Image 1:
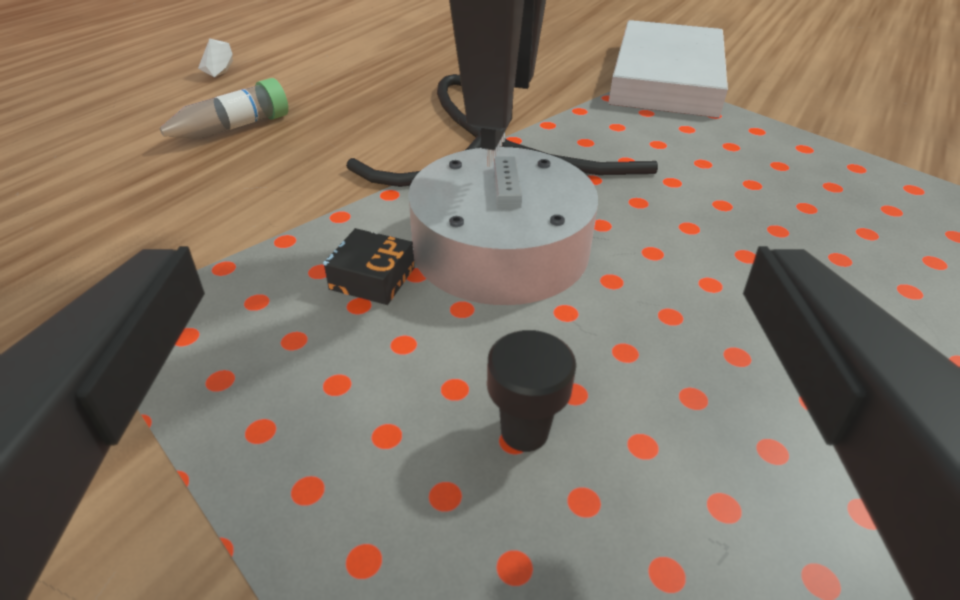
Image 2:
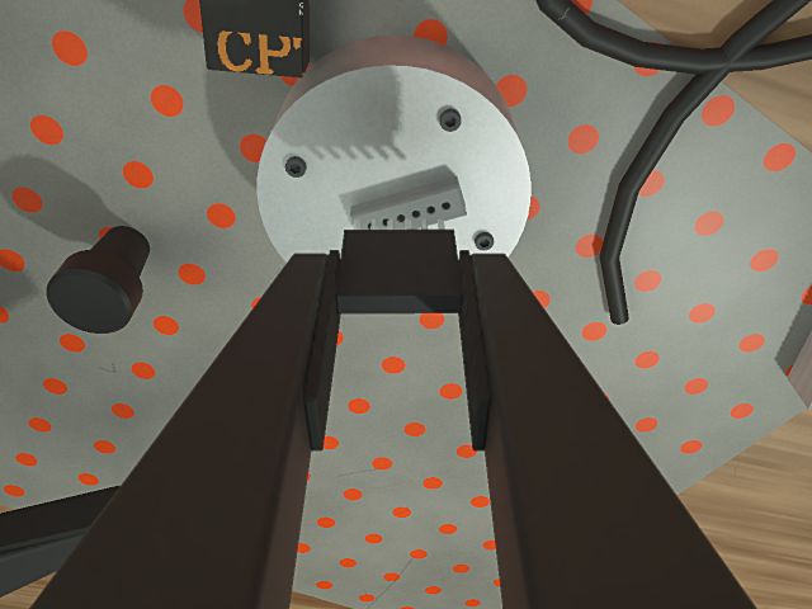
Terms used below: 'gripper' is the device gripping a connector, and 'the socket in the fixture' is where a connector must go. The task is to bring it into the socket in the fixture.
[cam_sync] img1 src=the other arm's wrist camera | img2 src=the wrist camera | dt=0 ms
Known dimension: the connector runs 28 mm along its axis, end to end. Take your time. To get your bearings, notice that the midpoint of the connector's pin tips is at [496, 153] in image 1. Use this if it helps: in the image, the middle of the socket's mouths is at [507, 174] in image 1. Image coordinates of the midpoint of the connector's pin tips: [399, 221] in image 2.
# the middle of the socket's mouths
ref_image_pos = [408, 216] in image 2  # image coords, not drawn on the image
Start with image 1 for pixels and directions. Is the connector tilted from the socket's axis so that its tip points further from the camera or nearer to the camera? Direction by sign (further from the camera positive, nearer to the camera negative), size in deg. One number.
-0.5

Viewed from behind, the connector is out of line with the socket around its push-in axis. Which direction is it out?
Clockwise

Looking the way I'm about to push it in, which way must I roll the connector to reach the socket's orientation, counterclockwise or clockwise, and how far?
Counterclockwise, 17.6°.

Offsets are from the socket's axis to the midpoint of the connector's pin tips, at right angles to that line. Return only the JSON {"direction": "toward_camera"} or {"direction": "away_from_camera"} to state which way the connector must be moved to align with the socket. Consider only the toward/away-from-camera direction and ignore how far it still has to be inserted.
{"direction": "away_from_camera"}

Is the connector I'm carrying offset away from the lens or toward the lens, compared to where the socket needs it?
It's offset toward the lens.

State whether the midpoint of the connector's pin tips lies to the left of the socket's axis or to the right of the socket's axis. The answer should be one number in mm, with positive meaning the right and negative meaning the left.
-3.9

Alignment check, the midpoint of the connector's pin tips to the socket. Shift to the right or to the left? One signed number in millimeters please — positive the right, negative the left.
3.9
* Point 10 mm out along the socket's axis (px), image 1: [508, 146]
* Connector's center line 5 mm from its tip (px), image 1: [496, 138]
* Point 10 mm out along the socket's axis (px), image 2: [408, 240]
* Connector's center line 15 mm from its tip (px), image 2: [399, 261]
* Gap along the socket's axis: 8.3 mm
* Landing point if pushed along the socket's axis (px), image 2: [399, 202]
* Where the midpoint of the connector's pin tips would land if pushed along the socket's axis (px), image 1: [495, 175]

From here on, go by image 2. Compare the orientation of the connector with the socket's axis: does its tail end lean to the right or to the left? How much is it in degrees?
0.5° right
